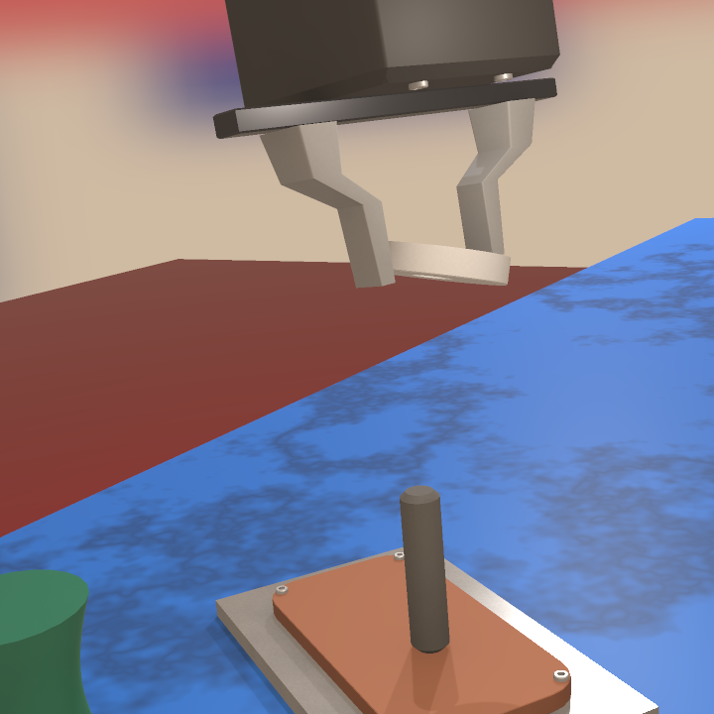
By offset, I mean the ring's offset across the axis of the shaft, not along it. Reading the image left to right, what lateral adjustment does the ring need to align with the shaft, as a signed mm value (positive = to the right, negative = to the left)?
-8.3 mm
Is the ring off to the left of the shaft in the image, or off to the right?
It's off to the right.
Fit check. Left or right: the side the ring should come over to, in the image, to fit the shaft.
Left
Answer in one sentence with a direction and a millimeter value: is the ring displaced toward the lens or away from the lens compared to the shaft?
It is displaced 10.4 mm away from the lens.
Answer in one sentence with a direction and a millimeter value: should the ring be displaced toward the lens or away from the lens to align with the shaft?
It should be displaced 10.4 mm toward the lens.
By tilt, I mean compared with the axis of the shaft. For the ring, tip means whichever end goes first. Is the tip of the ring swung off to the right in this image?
No.
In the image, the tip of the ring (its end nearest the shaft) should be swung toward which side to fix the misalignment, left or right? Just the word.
right
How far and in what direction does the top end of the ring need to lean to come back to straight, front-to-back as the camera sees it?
11.7° toward the camera
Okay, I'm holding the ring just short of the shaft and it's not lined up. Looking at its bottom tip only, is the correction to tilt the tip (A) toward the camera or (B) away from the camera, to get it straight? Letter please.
B
